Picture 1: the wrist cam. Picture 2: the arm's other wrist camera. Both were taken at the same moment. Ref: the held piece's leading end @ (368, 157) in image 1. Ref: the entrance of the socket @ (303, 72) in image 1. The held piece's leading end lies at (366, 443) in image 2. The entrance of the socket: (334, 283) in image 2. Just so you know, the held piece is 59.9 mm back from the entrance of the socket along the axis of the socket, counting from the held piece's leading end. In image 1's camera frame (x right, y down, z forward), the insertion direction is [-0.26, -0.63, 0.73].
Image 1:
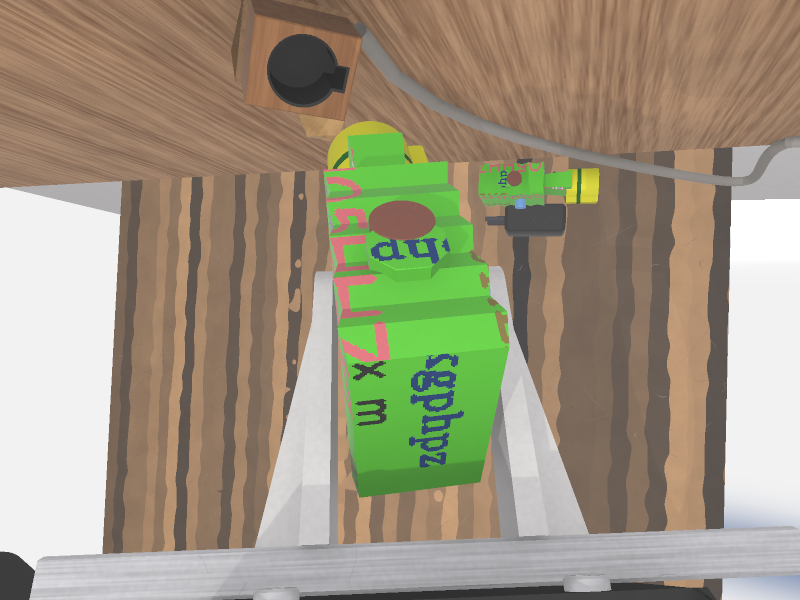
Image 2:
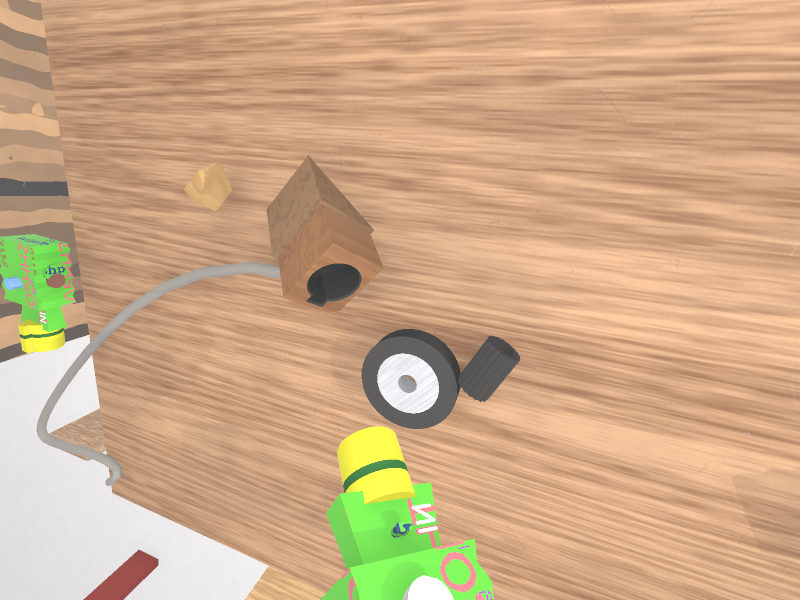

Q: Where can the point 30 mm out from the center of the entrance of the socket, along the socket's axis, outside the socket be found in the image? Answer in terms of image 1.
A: (319, 110)

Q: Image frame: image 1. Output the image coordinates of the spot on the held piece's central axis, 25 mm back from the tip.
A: (382, 225)

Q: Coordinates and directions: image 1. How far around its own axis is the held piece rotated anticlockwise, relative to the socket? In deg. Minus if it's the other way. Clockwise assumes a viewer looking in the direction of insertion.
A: 16

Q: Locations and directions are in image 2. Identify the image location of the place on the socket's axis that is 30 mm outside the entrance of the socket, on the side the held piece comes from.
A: (351, 347)

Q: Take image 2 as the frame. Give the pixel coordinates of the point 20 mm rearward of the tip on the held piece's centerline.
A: (385, 515)

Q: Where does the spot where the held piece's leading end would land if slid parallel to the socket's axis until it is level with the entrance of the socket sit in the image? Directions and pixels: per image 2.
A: (330, 294)

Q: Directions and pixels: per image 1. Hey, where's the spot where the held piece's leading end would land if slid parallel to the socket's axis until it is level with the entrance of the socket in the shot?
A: (323, 68)

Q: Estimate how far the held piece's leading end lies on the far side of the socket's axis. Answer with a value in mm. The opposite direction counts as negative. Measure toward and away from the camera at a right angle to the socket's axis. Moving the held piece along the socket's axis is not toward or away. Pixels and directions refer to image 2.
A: 6

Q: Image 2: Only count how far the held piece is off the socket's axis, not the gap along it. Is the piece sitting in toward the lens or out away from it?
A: out

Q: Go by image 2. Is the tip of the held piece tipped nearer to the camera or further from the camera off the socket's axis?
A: Further

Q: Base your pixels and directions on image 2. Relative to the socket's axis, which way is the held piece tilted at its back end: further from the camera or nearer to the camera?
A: Nearer
